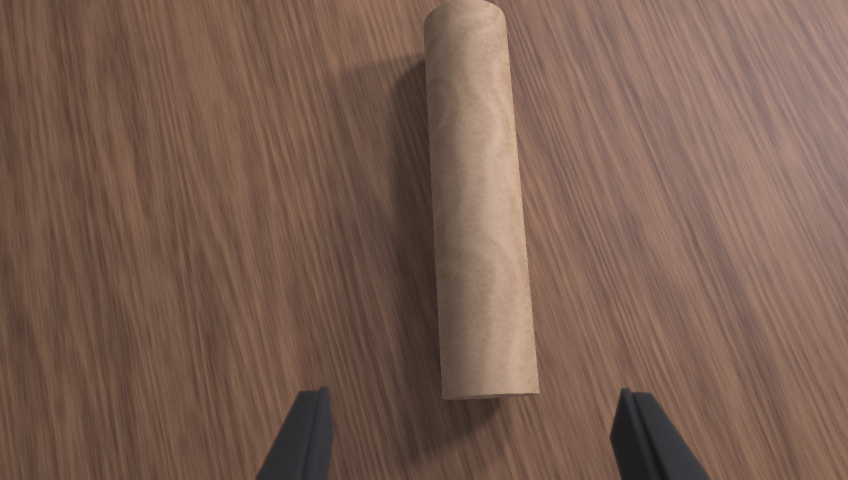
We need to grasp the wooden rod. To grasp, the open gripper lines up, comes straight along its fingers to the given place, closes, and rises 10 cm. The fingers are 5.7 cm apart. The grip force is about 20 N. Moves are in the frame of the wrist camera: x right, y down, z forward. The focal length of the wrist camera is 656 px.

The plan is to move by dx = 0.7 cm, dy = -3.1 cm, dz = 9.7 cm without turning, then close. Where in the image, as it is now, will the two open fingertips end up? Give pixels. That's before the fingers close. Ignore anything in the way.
(390, 250) and (553, 251)

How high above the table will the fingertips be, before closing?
3.8 cm

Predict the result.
It slips out as the fingers close.

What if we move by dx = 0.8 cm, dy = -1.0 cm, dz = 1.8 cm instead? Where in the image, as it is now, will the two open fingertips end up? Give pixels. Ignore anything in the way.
(379, 349) and (629, 350)

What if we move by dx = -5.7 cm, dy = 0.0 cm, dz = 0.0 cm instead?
(49, 411) and (332, 412)

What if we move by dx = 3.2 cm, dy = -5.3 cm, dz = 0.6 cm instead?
(488, 150) and (759, 151)

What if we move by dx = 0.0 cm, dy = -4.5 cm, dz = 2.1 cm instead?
(344, 193) and (588, 194)

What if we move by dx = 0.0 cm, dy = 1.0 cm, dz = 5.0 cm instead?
(356, 399) and (562, 400)

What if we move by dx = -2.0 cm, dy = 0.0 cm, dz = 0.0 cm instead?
(230, 411) and (513, 412)
